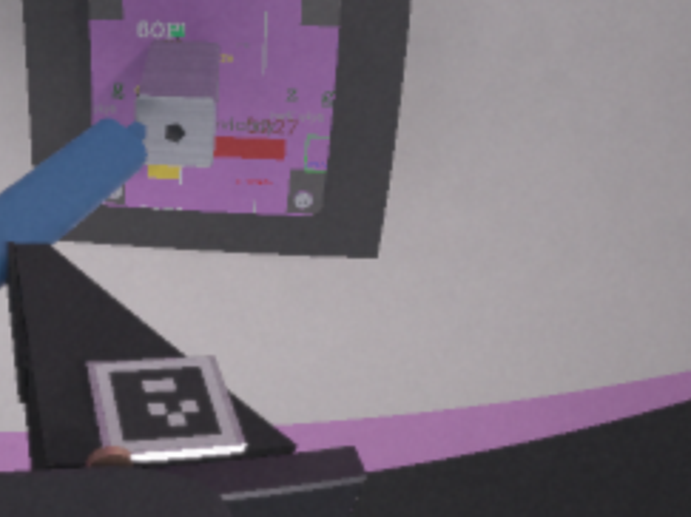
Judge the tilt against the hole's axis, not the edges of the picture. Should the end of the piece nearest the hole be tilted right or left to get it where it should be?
left

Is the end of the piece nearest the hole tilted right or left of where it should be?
right

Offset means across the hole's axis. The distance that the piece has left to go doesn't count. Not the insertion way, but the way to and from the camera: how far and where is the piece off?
2.5 mm too close to the camera

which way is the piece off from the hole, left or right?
left
